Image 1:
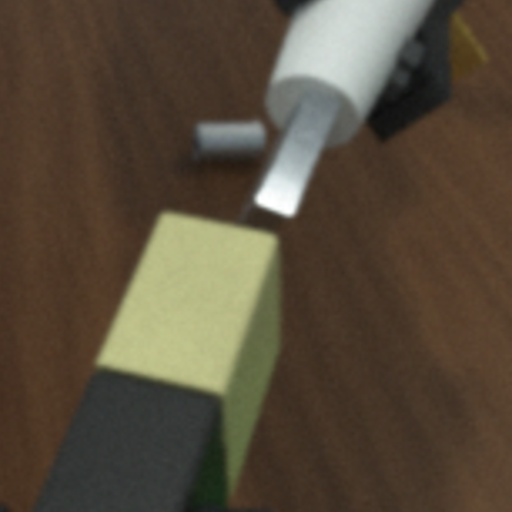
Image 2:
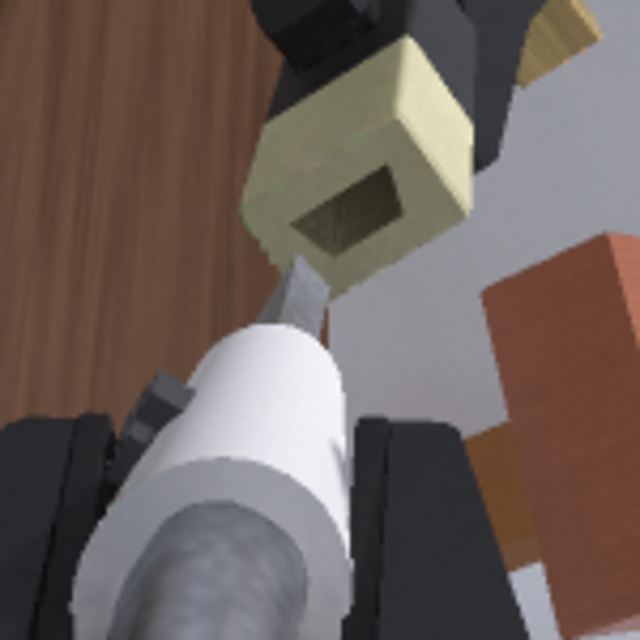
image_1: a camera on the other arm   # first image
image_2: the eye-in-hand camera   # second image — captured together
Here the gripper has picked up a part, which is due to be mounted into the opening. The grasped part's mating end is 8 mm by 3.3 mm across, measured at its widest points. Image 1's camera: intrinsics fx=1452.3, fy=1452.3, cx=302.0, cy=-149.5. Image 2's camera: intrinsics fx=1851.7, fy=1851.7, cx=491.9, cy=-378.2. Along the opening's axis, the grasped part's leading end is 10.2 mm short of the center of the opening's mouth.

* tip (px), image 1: (260, 223)
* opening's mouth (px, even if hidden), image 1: (222, 279)
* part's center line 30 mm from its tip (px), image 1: (358, 9)
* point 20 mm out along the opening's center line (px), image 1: (283, 117)
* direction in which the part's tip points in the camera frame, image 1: [-0.34, 0.59, -0.73]
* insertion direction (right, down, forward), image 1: [-0.25, 0.56, -0.79]
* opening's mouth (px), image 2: (353, 215)
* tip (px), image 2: (289, 308)
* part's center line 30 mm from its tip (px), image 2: (229, 534)
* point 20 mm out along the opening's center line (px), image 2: (330, 356)
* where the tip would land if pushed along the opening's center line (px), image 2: (304, 240)
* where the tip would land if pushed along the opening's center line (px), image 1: (228, 311)

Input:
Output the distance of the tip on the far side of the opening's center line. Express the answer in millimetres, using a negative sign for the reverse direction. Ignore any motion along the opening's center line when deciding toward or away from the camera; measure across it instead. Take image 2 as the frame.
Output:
2.8

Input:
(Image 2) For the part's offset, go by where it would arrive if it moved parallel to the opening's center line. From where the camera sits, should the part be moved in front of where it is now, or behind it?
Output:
in front

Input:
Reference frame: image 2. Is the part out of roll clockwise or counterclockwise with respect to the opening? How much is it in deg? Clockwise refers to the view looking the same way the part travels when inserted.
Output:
counterclockwise, 25.2°

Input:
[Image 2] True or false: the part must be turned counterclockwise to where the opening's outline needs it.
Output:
False

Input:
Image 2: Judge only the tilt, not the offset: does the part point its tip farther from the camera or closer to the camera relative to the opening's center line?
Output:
farther

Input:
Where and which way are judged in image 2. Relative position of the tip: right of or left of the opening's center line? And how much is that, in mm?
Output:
left, 3.4 mm

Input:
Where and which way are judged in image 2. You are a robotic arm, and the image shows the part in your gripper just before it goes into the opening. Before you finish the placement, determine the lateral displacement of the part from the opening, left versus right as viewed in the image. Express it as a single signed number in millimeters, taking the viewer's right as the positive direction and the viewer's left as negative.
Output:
-3.4 mm
